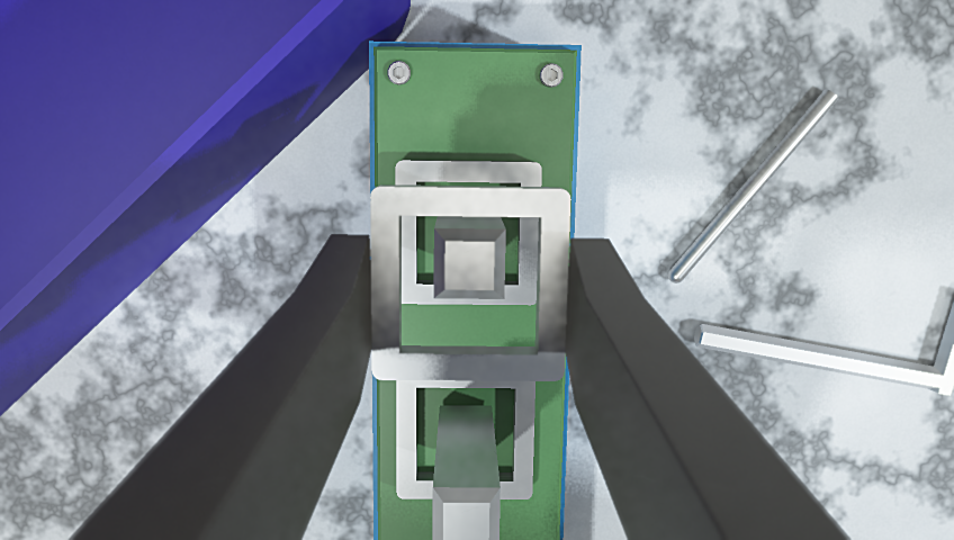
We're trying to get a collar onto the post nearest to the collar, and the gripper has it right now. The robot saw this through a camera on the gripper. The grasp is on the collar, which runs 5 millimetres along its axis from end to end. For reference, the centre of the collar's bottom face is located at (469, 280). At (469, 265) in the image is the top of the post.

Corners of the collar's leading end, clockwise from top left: (373, 184), (566, 187), (560, 372), (375, 370)
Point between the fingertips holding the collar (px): (469, 288)
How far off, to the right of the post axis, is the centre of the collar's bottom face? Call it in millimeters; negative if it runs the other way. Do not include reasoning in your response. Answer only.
0
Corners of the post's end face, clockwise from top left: (445, 241), (494, 241), (493, 290), (444, 289)
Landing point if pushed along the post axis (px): (469, 280)
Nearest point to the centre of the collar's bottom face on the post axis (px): (469, 266)
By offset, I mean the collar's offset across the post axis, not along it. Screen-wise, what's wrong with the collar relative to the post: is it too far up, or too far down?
It's too far down on the screen.
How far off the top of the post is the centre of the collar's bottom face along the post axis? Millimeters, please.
Hard to tell from nearly end-on: about 0 to 7 mm. A look from the side would help.
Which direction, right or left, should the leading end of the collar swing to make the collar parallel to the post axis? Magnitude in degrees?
0 degrees
